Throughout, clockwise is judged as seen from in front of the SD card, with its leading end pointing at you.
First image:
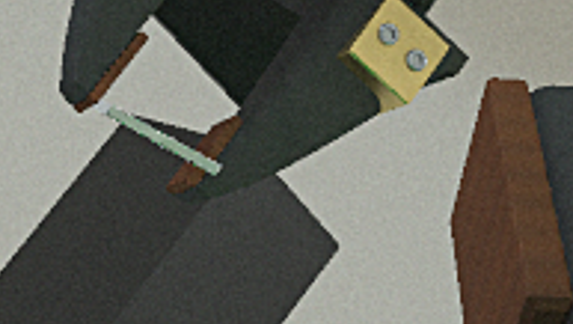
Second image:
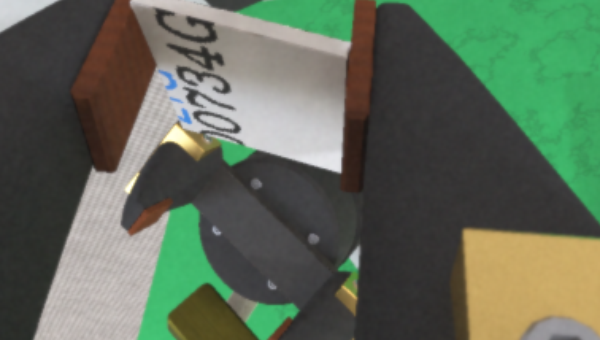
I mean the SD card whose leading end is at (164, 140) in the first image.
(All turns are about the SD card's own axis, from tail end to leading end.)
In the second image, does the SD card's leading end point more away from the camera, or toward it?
away
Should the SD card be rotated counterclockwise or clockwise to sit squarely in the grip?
clockwise
